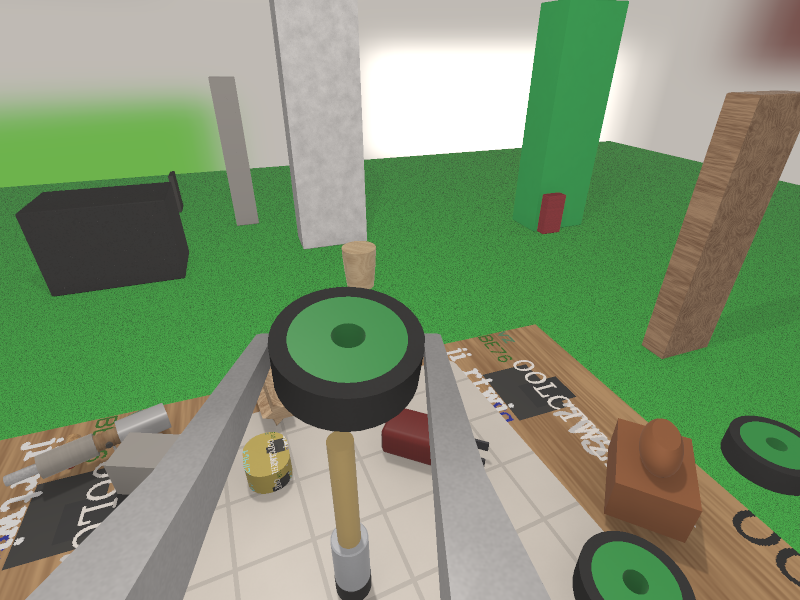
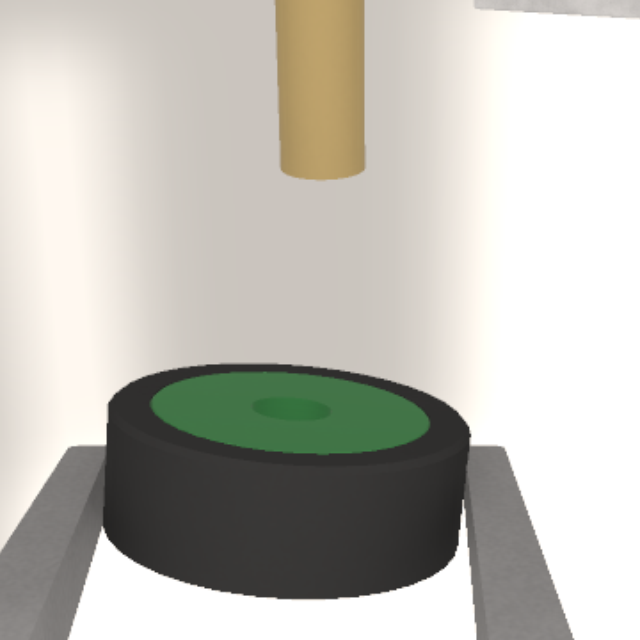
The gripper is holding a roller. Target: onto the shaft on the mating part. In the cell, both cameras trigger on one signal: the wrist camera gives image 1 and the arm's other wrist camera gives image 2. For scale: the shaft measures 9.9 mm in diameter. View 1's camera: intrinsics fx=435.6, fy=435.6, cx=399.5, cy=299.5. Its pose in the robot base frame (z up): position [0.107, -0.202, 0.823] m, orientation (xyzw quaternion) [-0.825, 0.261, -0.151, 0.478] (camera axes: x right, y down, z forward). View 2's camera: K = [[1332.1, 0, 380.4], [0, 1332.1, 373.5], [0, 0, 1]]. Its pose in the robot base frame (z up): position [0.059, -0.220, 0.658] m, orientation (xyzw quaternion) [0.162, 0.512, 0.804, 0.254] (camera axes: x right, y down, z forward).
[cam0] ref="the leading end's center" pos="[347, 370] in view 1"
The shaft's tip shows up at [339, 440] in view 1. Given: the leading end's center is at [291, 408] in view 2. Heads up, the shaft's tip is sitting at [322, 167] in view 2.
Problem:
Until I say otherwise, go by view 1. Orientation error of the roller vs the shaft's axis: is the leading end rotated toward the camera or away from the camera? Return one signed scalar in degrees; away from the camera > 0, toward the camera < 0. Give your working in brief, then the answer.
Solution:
If it were straight, the roller would be seen about 51° from end-on
It's seen about 40° from end-on
Its tail end leans 51 - 40 = 11° toward the camera, so its leading end points away from the camera
Final answer: 11
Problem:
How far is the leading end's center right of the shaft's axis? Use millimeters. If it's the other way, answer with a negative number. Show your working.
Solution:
Leading end at [347, 370], shaft at [339, 440]
Gap along the axis ≈ 31.7 mm
Pushed straight on, it lands at [352, 440]
Its miss has a component of 12.9 px right
Scale that way ≈ 2.84 px/mm
Offset = 12.9 / 2.84 = 4.5 mm
Final answer: 4.5
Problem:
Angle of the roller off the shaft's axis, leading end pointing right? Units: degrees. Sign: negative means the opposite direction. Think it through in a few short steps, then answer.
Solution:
Leading end at [347, 370]
10 mm back along its center line: [348, 348]
If it were straight, that would be at [345, 344]
The difference has a component of 2.0 px right
At about 3.28 px/mm, that's 2.0 / 3.28 = 0.6 mm
Its tail end leans asin(0.6 / 10) = 3° that way, so its leading end points left
Final answer: -3
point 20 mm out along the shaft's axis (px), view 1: [335, 398]
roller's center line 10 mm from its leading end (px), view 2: [285, 482]
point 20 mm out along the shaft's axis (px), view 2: [325, 324]
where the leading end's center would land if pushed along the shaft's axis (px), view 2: [283, 167]
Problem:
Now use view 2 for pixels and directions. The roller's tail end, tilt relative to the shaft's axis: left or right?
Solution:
left
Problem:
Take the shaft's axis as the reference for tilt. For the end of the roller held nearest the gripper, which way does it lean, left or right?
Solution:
left
